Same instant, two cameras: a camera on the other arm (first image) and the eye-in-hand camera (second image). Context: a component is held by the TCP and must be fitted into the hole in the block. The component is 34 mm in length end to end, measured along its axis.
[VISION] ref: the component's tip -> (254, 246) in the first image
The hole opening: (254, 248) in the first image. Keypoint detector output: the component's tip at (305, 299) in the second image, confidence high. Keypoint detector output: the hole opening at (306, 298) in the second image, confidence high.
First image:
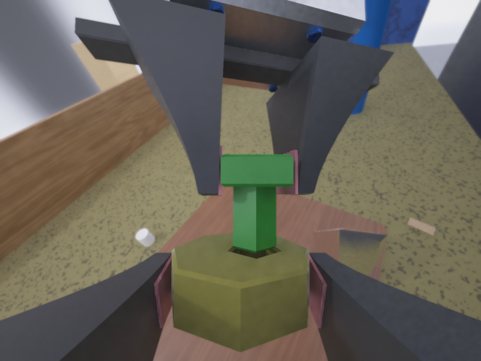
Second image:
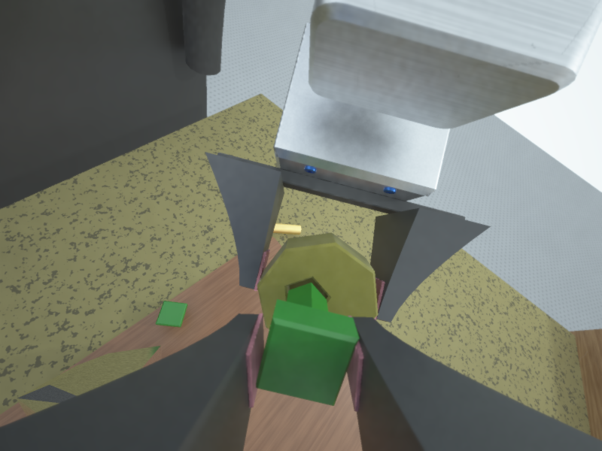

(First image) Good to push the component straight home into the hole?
Yes. It's lined up and straight, so push it straight in.
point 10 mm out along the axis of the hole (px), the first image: (254, 222)
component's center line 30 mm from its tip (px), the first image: (254, 169)
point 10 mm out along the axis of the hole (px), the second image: (305, 312)
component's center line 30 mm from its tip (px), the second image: (305, 354)
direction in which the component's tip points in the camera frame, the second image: [0.03, -0.23, 0.97]
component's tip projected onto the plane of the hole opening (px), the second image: (305, 298)
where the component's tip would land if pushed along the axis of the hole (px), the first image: (254, 248)
